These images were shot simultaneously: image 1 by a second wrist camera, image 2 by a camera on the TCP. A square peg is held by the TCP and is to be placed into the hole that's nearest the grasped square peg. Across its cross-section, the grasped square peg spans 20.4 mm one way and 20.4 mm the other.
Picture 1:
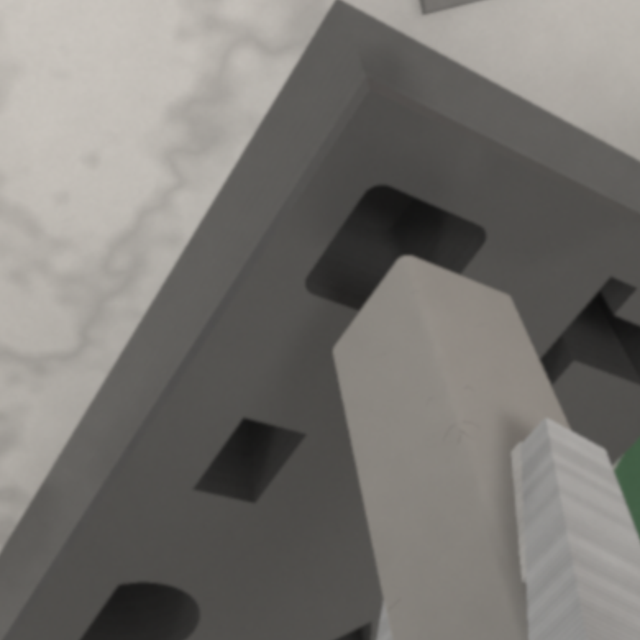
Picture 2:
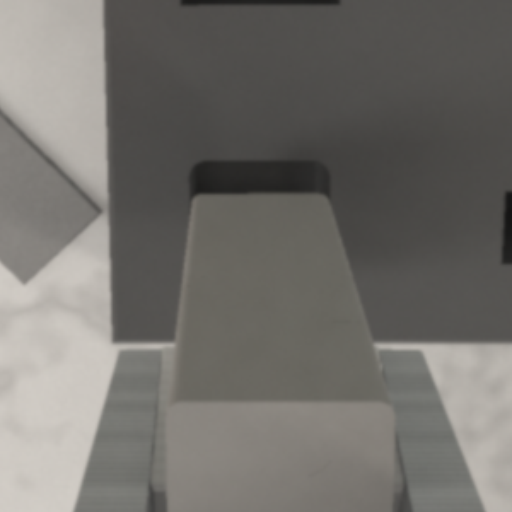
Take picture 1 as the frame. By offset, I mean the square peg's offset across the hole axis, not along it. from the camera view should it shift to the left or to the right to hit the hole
to the left
